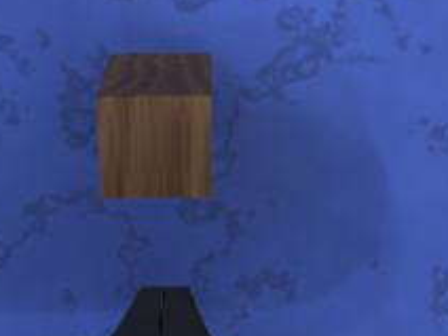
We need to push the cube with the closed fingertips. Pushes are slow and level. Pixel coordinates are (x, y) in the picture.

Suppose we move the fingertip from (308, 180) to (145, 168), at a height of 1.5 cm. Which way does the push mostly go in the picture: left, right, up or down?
left

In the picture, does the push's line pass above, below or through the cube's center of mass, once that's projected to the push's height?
Below it

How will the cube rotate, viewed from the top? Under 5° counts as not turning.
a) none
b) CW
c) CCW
b
